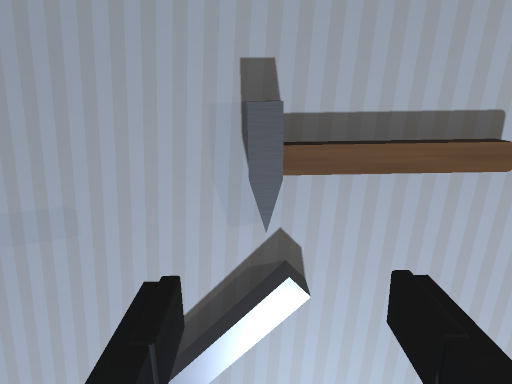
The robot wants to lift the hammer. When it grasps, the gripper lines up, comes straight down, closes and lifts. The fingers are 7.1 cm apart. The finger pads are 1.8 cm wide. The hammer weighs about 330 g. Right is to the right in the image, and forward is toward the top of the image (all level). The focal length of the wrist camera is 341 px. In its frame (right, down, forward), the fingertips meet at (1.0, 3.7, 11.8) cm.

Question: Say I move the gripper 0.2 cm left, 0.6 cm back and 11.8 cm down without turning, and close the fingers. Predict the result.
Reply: The fingers miss it, and close on air.

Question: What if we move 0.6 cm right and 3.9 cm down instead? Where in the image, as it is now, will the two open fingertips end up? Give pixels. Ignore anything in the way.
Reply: (212, 252) and (368, 248)

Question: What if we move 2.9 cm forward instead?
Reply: (177, 222) and (398, 216)

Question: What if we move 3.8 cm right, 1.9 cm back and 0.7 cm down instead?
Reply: (289, 335) and (476, 330)
